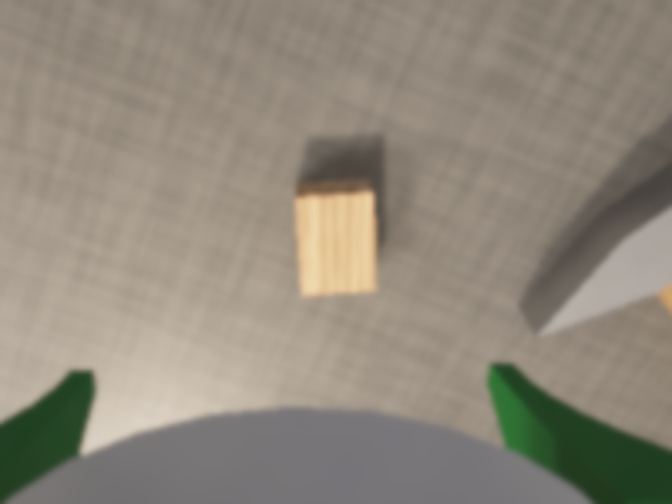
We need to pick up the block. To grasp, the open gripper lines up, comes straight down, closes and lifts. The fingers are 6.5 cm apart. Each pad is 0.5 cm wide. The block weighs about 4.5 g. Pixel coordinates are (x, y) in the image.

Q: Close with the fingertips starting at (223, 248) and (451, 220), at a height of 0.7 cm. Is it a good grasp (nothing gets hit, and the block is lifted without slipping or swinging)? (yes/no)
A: yes
